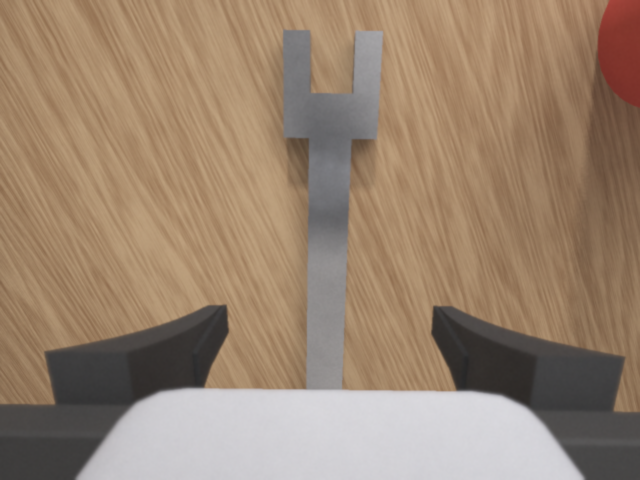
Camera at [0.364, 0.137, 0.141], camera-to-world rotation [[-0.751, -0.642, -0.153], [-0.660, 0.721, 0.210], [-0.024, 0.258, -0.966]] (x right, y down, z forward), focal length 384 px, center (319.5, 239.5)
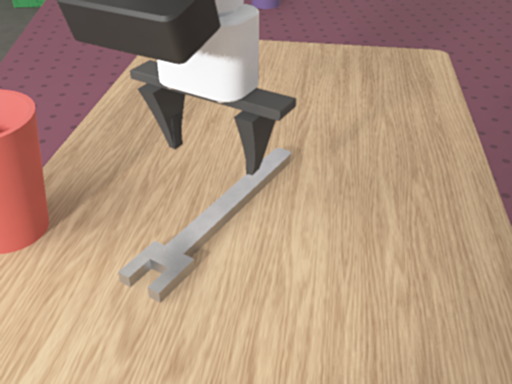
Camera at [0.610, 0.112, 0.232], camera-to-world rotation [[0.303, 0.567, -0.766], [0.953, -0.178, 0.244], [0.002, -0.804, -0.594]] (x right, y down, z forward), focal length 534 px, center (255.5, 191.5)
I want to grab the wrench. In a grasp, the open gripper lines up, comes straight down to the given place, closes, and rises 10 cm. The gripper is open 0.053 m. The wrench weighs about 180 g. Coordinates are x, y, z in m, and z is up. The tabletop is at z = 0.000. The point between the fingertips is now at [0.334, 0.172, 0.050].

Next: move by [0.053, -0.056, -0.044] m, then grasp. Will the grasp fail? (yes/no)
no

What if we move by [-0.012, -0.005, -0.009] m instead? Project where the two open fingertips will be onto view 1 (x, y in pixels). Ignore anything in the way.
[280, 317] and [466, 318]

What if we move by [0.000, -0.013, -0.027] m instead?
[274, 252] and [439, 253]

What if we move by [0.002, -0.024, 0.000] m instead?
[279, 246] and [495, 246]
